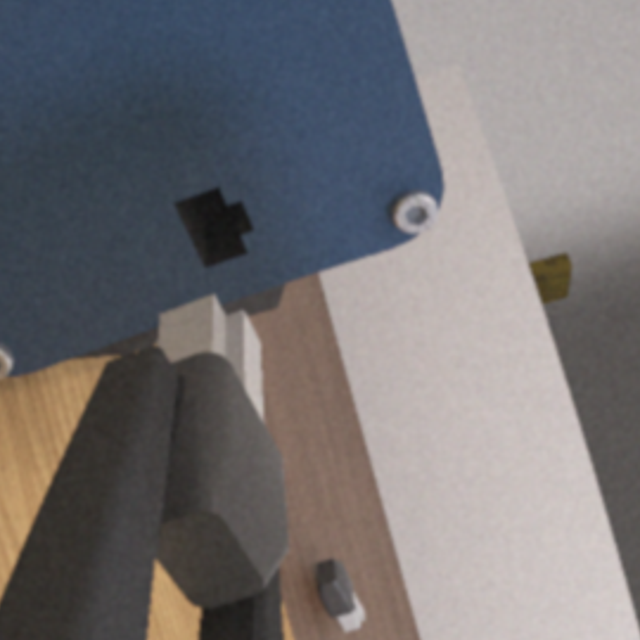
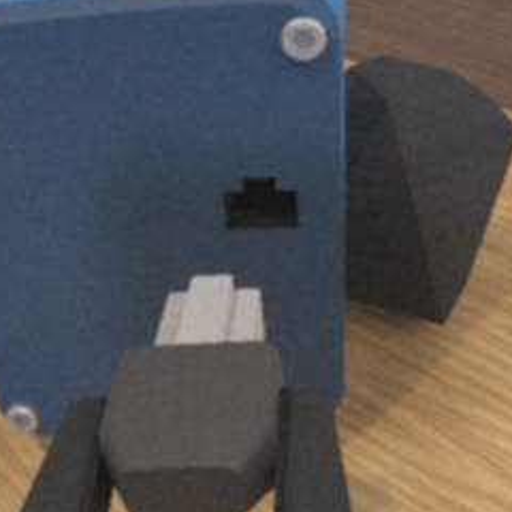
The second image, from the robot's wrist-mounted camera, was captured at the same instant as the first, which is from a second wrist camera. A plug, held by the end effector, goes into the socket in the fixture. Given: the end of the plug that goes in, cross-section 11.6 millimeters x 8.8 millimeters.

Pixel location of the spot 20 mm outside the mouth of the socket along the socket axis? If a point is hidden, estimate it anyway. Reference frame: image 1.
(208, 304)

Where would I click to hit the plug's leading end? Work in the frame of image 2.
(217, 311)

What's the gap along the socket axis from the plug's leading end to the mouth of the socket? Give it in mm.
32.9 mm

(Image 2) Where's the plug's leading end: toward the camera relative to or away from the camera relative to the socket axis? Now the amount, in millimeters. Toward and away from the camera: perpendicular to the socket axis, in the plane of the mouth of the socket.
Toward, 0.7 mm

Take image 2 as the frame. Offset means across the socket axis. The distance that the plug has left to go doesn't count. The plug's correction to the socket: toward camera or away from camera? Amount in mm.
Away from camera, 0.7 mm.

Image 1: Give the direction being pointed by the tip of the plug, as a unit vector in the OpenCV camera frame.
[-0.14, -0.72, 0.68]

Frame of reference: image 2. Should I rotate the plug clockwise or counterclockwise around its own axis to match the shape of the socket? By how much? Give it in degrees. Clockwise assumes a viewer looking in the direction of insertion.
Clockwise, 1 degree

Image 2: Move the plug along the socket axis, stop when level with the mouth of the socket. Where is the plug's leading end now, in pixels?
(240, 202)

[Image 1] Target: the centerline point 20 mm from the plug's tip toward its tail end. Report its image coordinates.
(205, 458)

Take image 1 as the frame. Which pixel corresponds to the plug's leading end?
(208, 340)

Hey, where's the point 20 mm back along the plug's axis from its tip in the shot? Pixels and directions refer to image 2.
(198, 408)

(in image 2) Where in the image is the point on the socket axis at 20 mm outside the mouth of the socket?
(250, 271)

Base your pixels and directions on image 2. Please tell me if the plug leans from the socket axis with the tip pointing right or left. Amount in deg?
0 degrees

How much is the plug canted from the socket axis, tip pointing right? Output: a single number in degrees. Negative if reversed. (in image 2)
0

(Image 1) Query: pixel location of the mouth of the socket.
(211, 228)

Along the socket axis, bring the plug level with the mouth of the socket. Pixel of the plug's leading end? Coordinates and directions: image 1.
(212, 207)

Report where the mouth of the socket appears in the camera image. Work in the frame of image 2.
(260, 209)
